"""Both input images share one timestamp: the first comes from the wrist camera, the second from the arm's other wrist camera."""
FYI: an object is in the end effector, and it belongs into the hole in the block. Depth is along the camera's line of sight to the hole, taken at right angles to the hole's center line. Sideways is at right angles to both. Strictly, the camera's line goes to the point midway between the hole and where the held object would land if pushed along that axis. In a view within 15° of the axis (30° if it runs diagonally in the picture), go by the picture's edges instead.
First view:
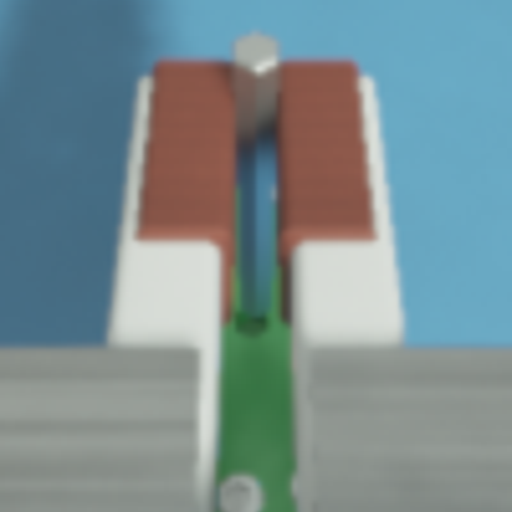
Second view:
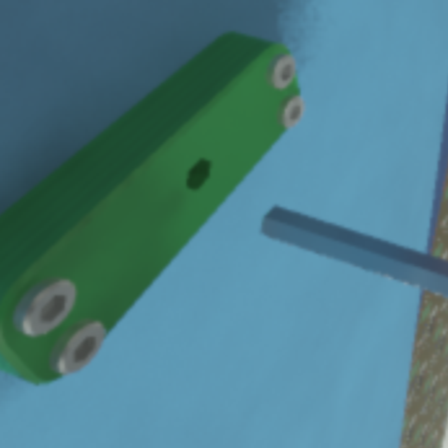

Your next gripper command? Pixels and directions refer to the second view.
Roll the object 7° counterclockwise, as seen from its rear end. Shift the object 3.2 mm up in the image and 1.5 mm farther from the camera. Then push it straight in.
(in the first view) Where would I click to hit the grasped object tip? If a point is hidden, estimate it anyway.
x=255, y=302
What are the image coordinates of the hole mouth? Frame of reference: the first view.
x=251, y=321
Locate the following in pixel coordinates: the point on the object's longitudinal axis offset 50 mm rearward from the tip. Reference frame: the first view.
x=255, y=113
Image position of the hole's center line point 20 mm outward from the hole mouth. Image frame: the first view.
x=251, y=265
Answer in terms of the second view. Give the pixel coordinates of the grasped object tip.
x=269, y=220
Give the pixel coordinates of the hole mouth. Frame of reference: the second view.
x=198, y=174
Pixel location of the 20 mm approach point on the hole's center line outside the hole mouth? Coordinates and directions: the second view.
x=307, y=209
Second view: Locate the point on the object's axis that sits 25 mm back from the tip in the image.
x=419, y=269
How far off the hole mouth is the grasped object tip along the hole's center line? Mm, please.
15.7 mm
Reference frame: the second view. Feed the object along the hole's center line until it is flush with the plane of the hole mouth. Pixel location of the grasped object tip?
x=183, y=192
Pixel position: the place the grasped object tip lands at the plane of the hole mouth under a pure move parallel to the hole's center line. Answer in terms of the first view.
x=255, y=343
